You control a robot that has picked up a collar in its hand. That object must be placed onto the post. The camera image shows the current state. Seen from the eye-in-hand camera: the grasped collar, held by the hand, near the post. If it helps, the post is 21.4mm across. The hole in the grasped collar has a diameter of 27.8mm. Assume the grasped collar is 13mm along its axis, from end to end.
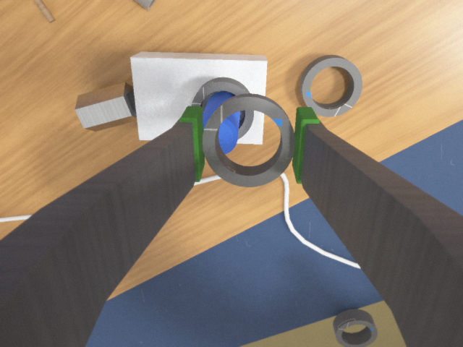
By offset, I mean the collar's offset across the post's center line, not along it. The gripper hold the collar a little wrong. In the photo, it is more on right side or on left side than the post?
Right side

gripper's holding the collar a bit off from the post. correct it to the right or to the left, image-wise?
to the left

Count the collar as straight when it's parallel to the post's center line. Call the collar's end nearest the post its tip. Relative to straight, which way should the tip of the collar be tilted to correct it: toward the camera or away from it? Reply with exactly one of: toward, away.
toward

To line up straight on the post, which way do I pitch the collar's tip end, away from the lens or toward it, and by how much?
Toward the lens, 7.8°

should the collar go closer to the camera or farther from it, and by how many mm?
farther from the camera, 8.7 mm
